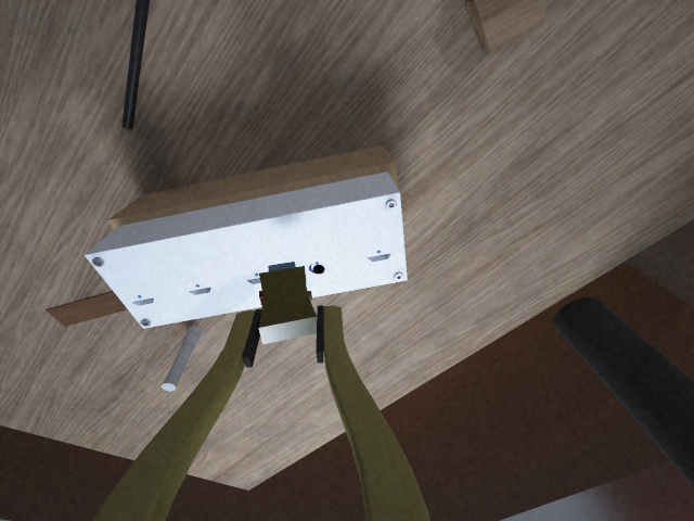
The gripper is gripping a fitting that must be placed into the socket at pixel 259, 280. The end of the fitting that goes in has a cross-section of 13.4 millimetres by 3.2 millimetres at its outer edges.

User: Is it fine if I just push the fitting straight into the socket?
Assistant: No. Swing the fitting's back end 9.1° left and 5.7° to the far side, pivoting on its tip. Turn it 8.9° counterclockwise, as seen from its back end. Shift the fitting 9.9 mm left and 28.2 mm to the far side. Then push it straight in.
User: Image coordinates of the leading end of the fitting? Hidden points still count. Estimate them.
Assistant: (281, 265)
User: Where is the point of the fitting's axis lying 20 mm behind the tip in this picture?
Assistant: (284, 289)
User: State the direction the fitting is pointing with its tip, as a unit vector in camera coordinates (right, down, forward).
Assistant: [-0.24, -0.49, 0.84]
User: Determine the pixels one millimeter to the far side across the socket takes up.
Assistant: 1.3
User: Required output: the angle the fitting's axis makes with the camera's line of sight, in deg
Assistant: 32.1
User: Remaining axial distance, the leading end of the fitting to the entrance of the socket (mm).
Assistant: 19.2 mm
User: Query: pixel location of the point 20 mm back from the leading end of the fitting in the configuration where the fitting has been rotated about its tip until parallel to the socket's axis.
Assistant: (276, 291)
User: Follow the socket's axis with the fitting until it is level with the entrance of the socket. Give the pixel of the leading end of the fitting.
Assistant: (285, 246)
